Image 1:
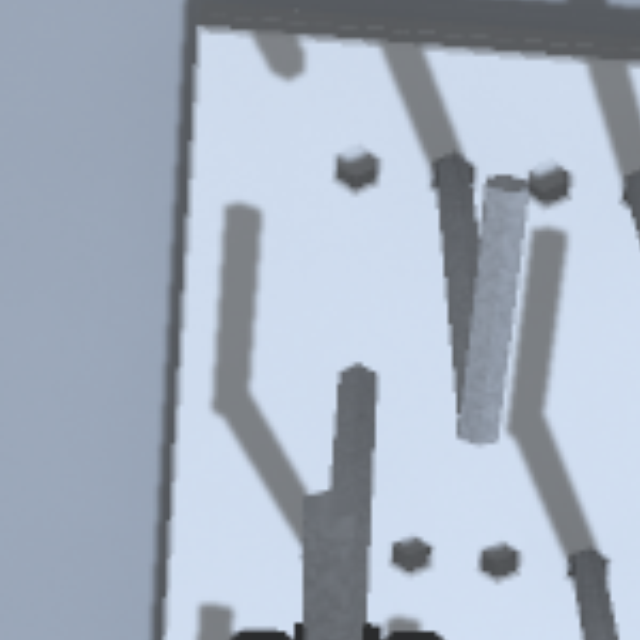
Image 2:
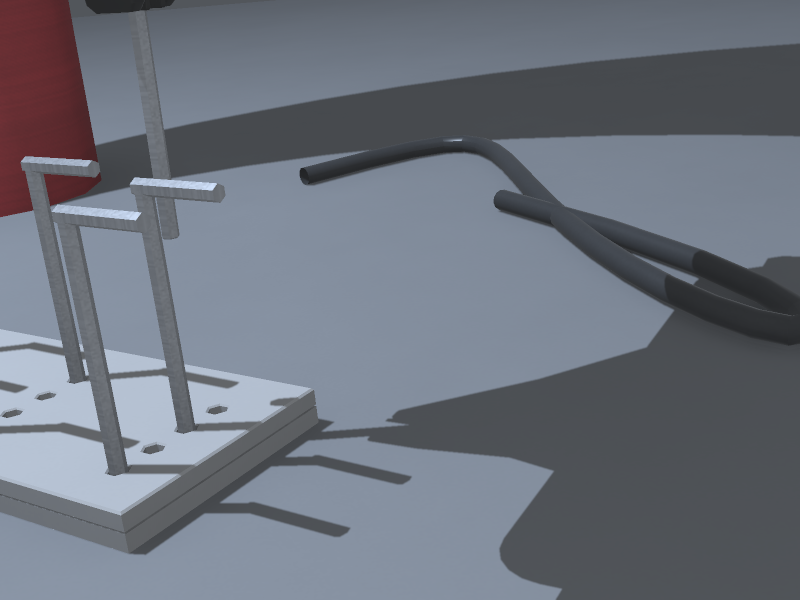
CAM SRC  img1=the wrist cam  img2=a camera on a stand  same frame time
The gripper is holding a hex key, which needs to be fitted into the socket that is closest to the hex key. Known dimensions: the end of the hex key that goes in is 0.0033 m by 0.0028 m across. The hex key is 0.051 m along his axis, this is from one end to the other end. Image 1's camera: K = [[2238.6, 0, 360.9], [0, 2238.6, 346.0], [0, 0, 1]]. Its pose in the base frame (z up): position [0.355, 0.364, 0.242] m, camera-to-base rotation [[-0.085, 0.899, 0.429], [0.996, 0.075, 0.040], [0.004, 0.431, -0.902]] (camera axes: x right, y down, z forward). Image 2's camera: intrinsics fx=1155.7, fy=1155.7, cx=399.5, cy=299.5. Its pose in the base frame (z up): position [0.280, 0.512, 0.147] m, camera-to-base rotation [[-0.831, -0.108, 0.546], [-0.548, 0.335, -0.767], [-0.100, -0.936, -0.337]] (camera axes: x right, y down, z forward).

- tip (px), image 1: (358, 381)
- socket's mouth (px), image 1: (356, 169)
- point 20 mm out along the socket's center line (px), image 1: (357, 259)
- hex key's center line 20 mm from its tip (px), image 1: (349, 513)
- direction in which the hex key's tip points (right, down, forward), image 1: [0.03, -0.43, 0.90]
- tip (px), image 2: (171, 237)
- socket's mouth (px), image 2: (217, 408)
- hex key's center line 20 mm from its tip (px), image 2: (154, 127)
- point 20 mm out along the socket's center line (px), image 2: (200, 310)
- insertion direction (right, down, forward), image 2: [0.10, 0.94, 0.34]
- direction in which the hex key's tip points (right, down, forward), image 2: [0.08, 0.95, 0.31]
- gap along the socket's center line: 33.7 mm
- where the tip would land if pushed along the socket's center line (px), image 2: (200, 406)
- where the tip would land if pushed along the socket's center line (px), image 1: (357, 212)
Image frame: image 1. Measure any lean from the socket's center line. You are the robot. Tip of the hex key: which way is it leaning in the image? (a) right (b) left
a
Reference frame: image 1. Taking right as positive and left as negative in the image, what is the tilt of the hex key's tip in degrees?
2°
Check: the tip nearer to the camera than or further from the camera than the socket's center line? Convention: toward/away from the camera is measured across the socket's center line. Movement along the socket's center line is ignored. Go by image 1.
further
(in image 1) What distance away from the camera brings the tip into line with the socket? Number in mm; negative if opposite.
-4.0
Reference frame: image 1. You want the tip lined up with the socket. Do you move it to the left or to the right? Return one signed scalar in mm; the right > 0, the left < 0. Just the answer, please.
0.0
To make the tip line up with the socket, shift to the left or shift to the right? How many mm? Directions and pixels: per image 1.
0.0 mm
